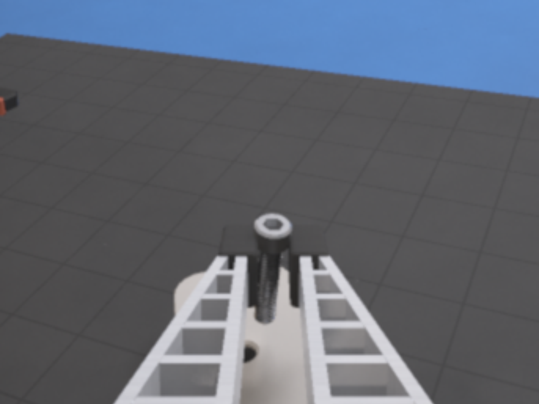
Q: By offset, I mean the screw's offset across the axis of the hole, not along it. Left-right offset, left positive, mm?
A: -7 mm
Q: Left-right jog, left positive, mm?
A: 7 mm
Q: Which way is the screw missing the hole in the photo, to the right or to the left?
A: It's missing it to the right.
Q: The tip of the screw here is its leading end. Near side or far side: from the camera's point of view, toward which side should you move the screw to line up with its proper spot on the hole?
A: Near side
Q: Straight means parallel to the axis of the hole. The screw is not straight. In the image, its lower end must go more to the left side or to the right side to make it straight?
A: right
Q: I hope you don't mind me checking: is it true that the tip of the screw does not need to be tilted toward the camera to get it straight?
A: No
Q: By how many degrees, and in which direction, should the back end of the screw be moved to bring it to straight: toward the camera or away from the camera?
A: 3°, away from the camera
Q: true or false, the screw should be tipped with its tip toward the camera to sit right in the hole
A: true
